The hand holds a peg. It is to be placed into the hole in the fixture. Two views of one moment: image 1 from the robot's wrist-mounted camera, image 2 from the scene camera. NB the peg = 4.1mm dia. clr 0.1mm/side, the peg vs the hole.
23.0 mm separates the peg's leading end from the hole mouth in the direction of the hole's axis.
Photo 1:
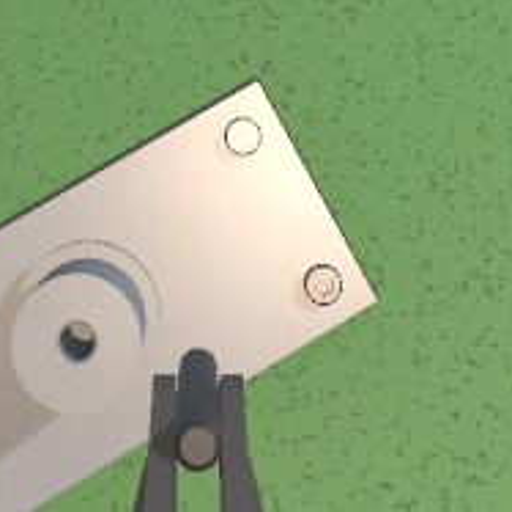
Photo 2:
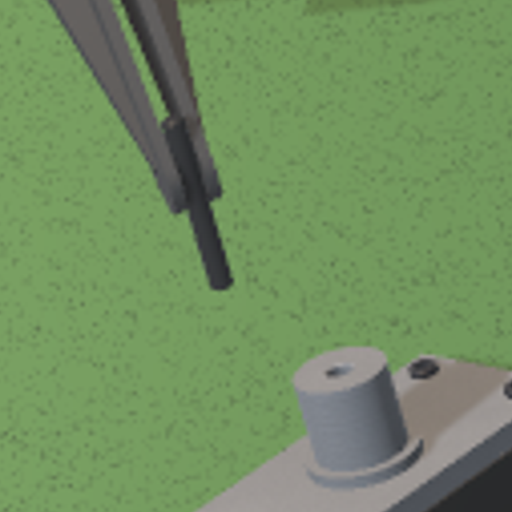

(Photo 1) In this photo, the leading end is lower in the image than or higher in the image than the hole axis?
Higher

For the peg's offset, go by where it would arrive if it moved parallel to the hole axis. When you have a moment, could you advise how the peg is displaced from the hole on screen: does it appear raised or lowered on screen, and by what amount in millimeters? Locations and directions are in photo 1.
Raised, 1.5 mm
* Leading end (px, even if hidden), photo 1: (198, 367)
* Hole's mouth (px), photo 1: (76, 343)
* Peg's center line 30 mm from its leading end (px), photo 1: (198, 439)
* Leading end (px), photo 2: (222, 287)
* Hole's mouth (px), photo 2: (339, 369)
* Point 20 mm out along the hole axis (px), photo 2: (309, 268)
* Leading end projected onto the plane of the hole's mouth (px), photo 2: (257, 403)
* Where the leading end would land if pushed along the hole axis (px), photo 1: (198, 329)
